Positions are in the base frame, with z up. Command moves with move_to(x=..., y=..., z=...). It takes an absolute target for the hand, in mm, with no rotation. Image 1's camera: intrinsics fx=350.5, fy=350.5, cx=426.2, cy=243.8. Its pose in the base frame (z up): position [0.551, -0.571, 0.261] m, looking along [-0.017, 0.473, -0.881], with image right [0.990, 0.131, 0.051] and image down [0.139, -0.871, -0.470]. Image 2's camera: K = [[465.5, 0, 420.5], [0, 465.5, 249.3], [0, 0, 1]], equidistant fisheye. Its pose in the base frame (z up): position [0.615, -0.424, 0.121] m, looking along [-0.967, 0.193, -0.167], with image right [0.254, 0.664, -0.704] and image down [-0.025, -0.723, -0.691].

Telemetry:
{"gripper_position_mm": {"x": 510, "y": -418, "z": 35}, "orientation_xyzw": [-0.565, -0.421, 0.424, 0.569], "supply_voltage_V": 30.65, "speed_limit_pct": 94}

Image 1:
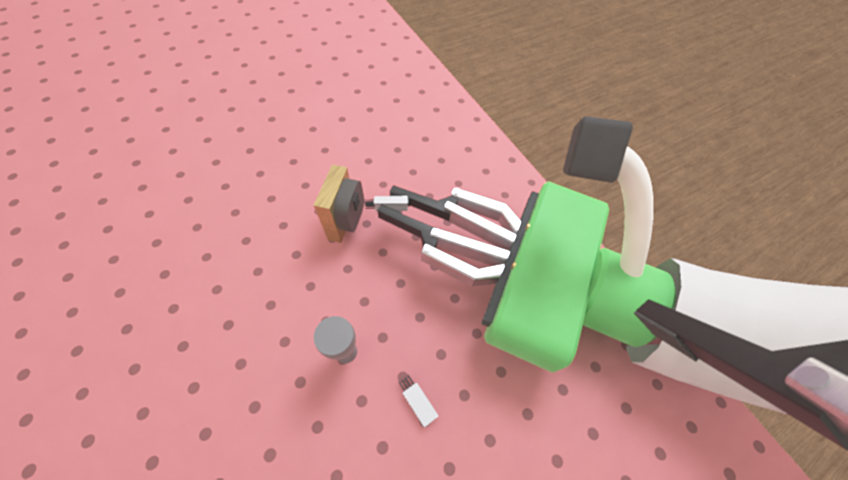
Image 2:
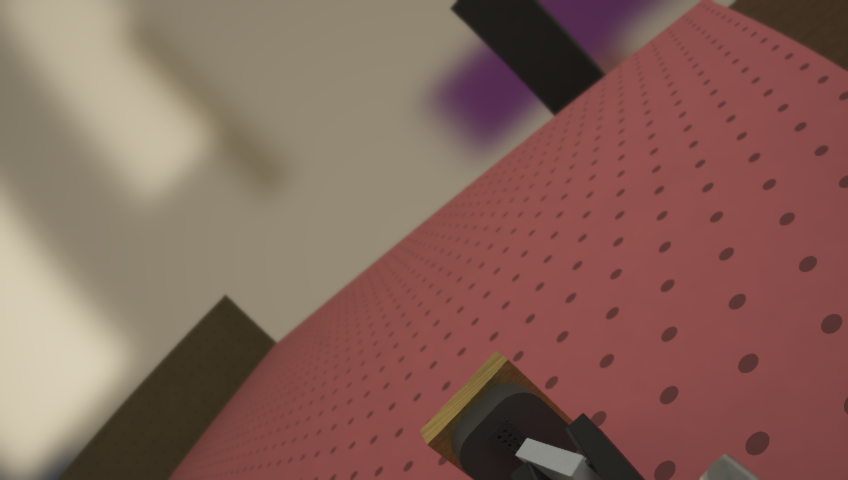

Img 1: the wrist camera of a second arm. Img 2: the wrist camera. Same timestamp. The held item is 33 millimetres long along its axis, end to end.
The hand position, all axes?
{"x": 510, "y": -418, "z": 35}
